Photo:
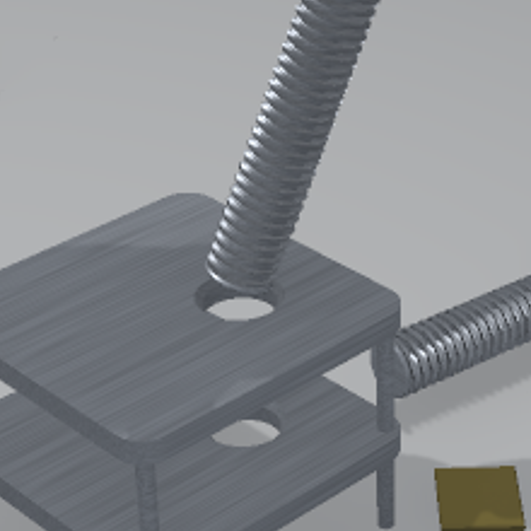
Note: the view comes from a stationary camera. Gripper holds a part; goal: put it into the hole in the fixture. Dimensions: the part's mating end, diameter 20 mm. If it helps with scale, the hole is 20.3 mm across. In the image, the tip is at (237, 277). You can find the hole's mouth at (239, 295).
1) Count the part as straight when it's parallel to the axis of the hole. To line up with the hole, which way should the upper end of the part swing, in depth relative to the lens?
Toward the lens
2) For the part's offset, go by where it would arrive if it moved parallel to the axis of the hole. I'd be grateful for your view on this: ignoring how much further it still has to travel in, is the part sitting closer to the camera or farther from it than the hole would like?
farther
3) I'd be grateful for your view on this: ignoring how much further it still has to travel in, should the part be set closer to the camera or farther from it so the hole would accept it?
closer
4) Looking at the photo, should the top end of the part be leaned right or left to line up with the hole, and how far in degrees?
Left, 20°
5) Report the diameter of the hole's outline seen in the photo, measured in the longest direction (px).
76 px
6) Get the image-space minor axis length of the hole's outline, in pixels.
39 px
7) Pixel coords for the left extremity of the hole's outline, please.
(201, 297)
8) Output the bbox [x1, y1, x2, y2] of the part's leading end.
[205, 259, 269, 295]
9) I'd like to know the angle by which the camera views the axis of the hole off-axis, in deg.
59°
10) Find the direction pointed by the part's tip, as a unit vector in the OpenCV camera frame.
[-0.33, 0.87, 0.37]
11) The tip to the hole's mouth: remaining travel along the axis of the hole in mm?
4.6 mm
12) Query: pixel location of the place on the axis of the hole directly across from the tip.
(239, 281)
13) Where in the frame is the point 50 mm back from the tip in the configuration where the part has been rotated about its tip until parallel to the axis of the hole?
(230, 108)
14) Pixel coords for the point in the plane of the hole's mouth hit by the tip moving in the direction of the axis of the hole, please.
(238, 291)
